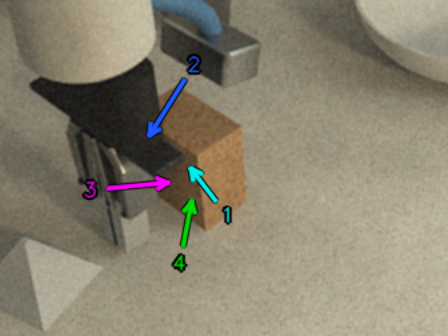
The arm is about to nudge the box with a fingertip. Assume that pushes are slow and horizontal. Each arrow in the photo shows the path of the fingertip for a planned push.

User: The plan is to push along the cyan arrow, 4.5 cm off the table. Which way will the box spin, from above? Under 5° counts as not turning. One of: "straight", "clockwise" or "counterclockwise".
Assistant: clockwise
